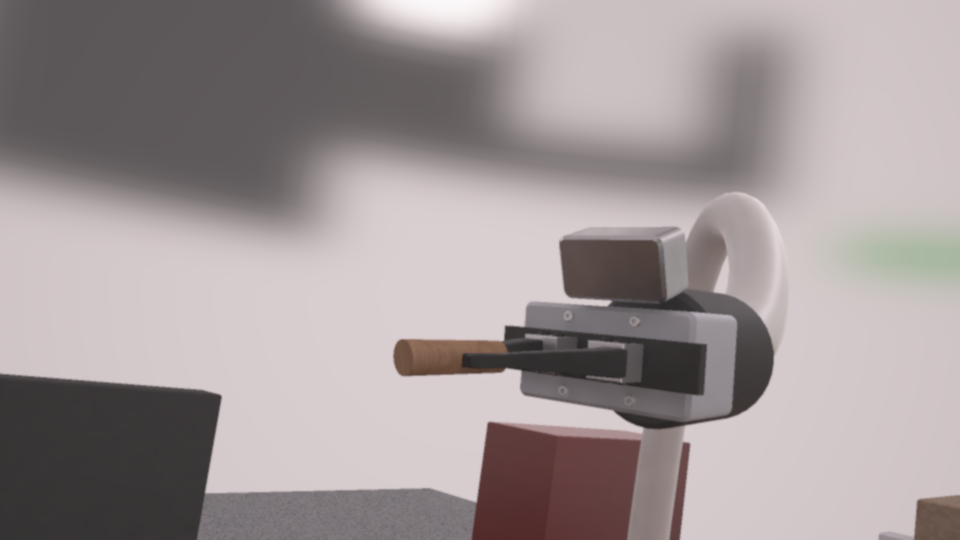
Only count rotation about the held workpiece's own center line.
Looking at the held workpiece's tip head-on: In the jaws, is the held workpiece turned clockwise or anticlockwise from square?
anticlockwise
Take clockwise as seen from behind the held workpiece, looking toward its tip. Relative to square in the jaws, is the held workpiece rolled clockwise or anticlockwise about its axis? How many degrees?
clockwise, 15 degrees
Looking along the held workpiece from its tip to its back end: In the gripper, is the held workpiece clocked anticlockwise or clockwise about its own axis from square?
anticlockwise
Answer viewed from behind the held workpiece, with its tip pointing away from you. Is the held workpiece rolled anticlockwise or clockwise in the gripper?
clockwise
